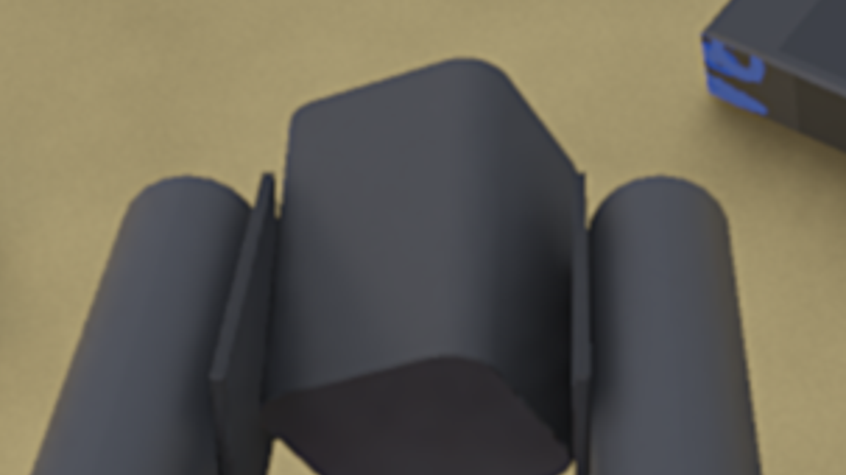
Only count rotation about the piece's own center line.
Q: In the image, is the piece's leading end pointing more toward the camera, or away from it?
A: Away
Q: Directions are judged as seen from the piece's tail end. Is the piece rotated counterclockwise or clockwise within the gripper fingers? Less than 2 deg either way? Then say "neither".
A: Counterclockwise
